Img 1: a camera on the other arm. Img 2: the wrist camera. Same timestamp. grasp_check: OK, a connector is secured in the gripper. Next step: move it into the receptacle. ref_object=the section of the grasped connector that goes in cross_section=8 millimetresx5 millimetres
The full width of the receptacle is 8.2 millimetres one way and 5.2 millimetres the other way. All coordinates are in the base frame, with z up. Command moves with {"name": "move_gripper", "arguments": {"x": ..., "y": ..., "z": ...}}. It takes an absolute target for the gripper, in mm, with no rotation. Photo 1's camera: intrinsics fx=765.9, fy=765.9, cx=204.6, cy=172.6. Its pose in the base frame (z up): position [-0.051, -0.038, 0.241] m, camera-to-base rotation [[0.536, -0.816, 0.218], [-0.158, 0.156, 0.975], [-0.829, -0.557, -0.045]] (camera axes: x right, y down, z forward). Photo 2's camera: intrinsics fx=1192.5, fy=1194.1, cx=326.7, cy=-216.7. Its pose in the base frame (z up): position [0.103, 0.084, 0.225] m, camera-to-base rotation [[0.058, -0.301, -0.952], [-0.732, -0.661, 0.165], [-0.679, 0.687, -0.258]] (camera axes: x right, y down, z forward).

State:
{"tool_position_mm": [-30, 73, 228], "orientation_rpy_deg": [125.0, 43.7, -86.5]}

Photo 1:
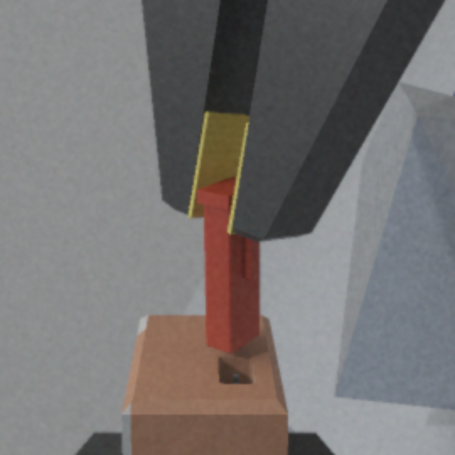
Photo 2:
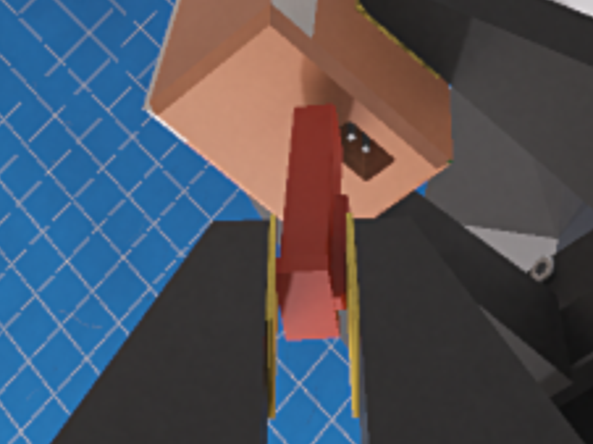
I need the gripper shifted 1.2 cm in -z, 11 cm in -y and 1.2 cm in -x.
{"name": "move_gripper", "arguments": {"x": -42, "y": -37, "z": 216}}
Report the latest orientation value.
[125.0, 43.7, -86.5]
